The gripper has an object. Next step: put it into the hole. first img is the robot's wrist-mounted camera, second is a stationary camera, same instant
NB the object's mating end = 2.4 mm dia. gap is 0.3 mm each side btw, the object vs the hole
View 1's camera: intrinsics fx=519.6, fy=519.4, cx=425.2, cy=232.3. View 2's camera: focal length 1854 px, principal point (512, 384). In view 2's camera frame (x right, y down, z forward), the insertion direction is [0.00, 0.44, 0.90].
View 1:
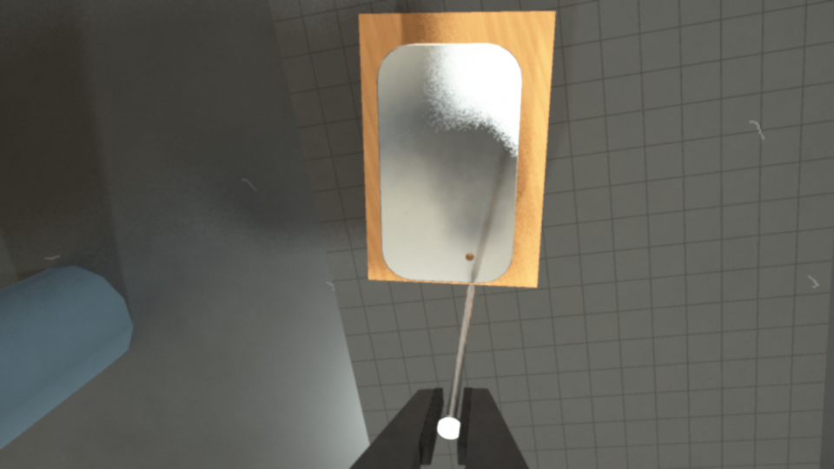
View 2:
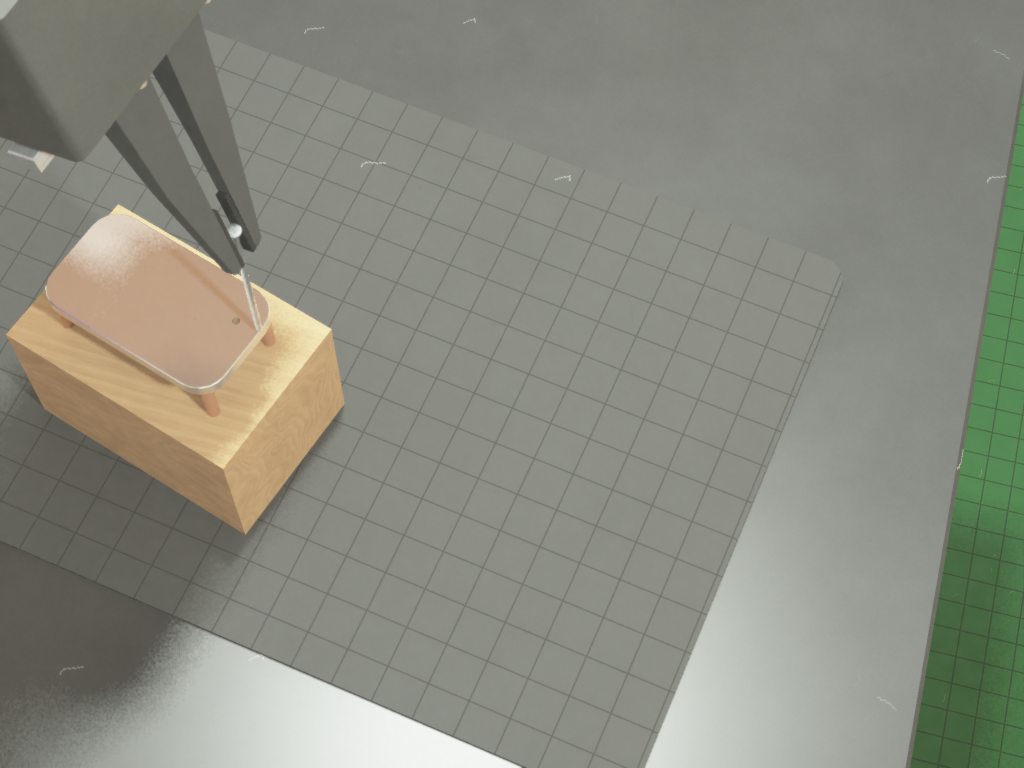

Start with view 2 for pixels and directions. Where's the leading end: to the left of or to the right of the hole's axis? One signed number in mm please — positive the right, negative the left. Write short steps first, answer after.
Leading end at (260, 331), hole at (236, 320)
Gap along the axis ≈ 0.2 mm
Pushed straight in, it lands at (260, 332)
Its miss has a component of 20.3 px to the right
Scale that way ≈ 2.74 px/mm
Offset = 20.3 / 2.74 = 7.4 mm
Answer: 7.4
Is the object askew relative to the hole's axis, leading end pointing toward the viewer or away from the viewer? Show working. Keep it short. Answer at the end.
Leading end at (260, 331)
50 mm back along its center line: (243, 268)
If it were straight, that would be at (242, 264)
The difference has a component of 4.1 px toward the viewer
At about 2.51 px/mm, that's 4.1 / 2.51 = 1.6 mm
Its rear end leans asin(1.6 / 50) = 2° that way, so its leading end points away from the viewer
Answer: away
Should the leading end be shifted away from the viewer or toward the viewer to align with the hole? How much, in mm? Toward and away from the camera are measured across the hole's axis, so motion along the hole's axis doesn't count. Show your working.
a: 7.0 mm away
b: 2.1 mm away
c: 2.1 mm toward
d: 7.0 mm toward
View 2: leading end at (260, 331), hole at (236, 320)
View 1: leading end at (472, 284), hole at (469, 256)
Let g be the gap along the axis, d the offset away from view 2's camera, and s the offset to the right in view 2
s ≈ 7.4 mm
In view 2 it looks -6.1 mm out along the axis: 0.49 g + 0.87 d - 0.01 s = -6.1
In view 1 it looks 9.5 mm out along the axis: 0.34 g - 0.76 d + 0.55 s = 9.5
Solving: g = 0.2 mm, d = -7.0 mm
Answer: a
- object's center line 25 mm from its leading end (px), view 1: (466, 316)
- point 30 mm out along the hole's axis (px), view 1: (465, 291)
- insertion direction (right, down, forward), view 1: [0.12, -0.30, 0.95]
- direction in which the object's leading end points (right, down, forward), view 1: [0.15, -0.32, 0.94]
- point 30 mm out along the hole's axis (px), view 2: (225, 281)
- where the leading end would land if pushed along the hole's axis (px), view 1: (472, 283)
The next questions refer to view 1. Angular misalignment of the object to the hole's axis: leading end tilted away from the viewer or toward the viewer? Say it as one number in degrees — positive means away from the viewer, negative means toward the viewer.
-1
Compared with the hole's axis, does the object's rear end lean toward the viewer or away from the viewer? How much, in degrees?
1° away
